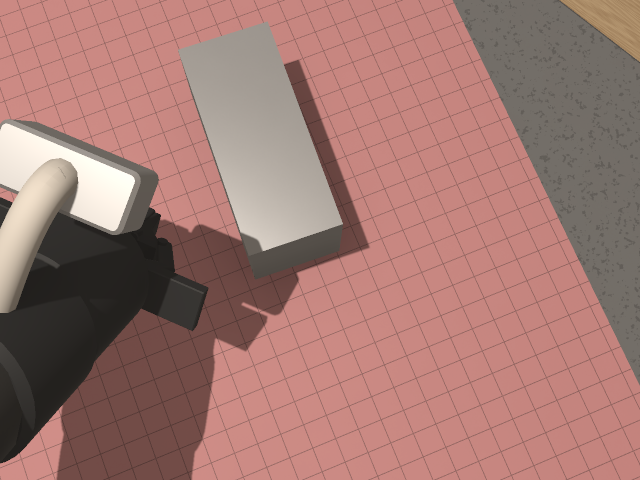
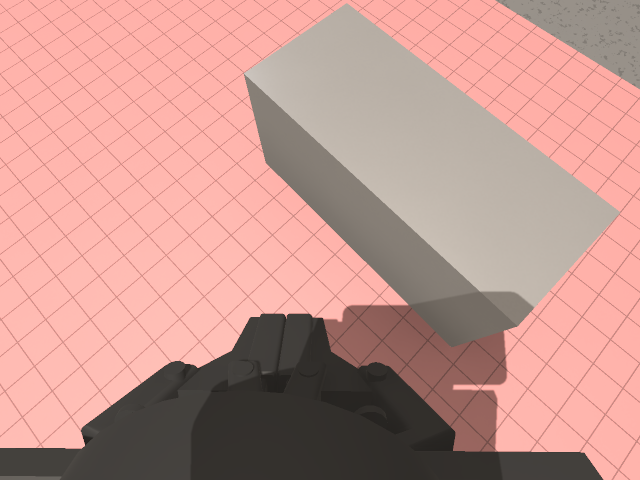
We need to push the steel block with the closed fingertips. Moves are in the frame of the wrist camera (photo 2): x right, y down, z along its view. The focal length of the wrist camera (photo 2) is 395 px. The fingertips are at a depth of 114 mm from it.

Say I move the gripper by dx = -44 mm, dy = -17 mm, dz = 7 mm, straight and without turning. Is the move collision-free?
Yes.
